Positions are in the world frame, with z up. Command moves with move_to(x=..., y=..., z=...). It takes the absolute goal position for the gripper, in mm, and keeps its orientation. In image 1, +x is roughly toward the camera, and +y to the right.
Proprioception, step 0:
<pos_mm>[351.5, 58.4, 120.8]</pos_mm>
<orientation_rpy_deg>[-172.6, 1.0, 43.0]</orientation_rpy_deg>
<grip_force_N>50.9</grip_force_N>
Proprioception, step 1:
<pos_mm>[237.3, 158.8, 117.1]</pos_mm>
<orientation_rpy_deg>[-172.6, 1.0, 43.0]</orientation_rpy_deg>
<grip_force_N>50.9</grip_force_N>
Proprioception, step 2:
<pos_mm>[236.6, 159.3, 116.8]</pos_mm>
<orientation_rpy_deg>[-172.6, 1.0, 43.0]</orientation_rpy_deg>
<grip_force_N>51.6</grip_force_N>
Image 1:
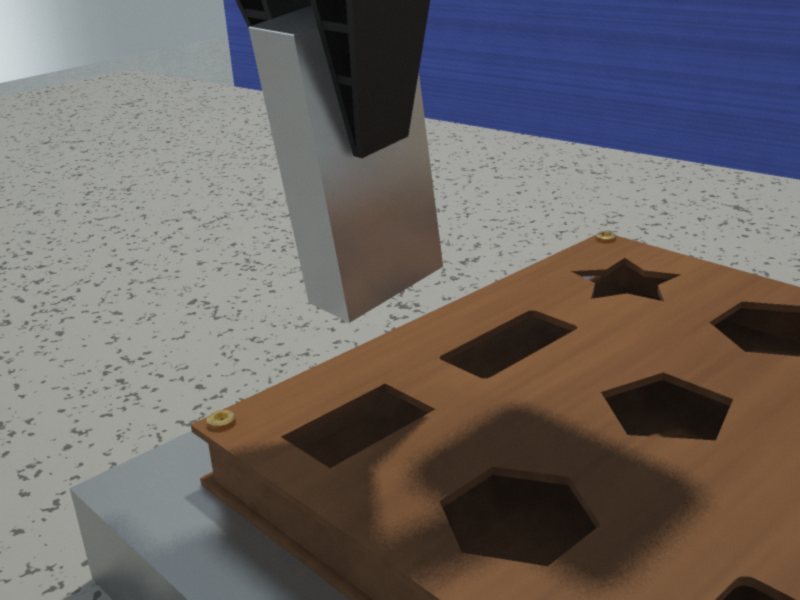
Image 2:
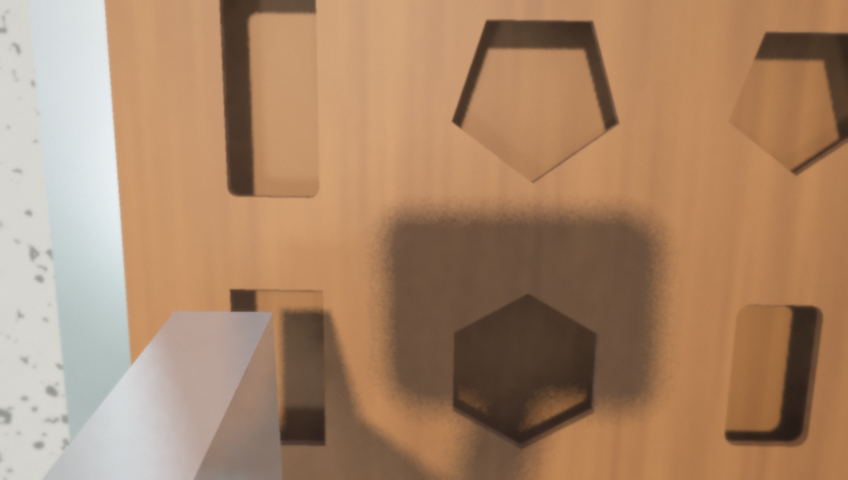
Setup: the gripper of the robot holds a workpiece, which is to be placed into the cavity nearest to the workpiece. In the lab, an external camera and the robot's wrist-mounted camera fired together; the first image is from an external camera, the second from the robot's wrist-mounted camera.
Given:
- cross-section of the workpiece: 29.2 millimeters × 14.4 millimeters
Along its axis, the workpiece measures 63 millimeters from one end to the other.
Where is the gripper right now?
[236.6, 159.3, 116.8]
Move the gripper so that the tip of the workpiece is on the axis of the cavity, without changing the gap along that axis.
move_to(x=242.4, y=153.1, z=116.8)
